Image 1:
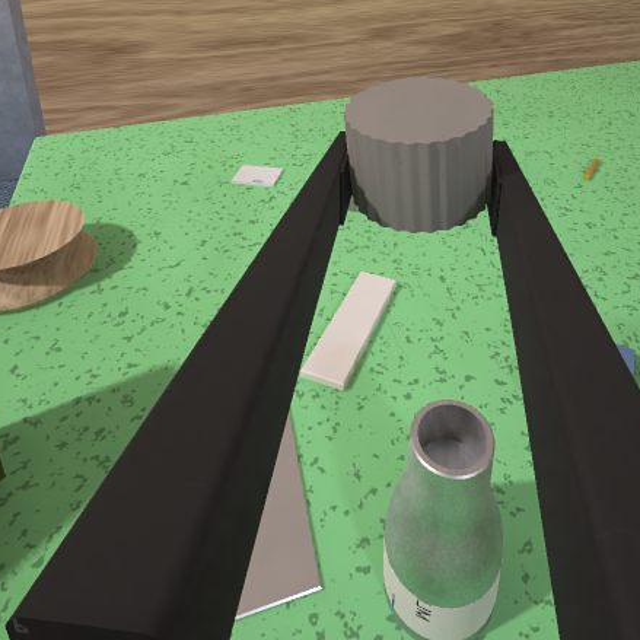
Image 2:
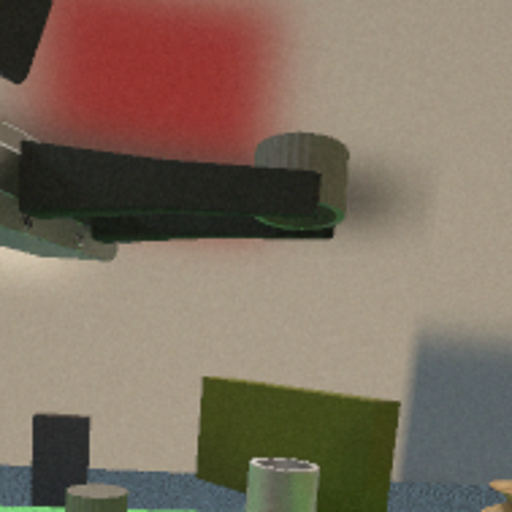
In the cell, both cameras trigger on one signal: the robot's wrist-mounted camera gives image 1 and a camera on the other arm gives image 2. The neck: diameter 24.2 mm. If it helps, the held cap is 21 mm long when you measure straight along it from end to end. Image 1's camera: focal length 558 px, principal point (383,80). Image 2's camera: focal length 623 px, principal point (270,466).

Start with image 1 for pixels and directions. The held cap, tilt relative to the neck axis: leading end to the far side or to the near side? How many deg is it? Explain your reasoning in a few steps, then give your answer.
Leading end at (421,188)
20 mm back along its center line: (417,109)
If it were straight, that would be at (425,106)
The difference has a component of 2.7 px to the near side
At about 1.82 px/mm, that's 2.7 / 1.82 = 1.5 mm
Its back end leans asin(1.5 / 20) = 4° that way, so its leading end points to the far side
Final answer: 4° to the far side

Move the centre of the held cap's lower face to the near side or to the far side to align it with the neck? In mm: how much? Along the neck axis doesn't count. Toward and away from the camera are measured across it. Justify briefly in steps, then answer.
Image 1: leading end at (421,188), neck at (452,435)
Image 2: leading end at (299,215), neck at (284,464)
Let g be the gap along the axis, d the offset away from image 1's camera, and s the offset to the right in image 1
s ≈ -12.2 mm
In image 1 it looks 45.8 mm out along the axis: 0.62 g + 0.78 d + 0.04 s = 45.8
In image 2 it looks 84.2 mm out along the axis: 0.98 g - 0.05 d - 0.17 s = 84.2
Solving: g = 83.4 mm, d = -7.0 mm
Final answer: 7.0 mm to the far side
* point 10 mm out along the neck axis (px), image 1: (454,409)
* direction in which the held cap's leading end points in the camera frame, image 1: [0.06, 0.92, 0.40]
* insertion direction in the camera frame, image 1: [-0.02, 0.94, 0.34]
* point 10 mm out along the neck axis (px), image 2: (287,435)
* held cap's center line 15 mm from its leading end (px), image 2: (301,170)
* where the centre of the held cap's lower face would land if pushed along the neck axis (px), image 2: (276,456)
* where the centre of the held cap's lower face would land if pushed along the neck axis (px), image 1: (407,450)

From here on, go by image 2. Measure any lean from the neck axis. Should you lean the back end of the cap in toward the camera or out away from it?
toward

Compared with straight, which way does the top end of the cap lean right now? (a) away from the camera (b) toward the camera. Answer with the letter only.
a

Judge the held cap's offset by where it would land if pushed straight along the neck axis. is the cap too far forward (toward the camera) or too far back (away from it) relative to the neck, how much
too far back, 13.6 mm

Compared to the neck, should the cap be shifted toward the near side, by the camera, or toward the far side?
Toward the near side, 13.6 mm.
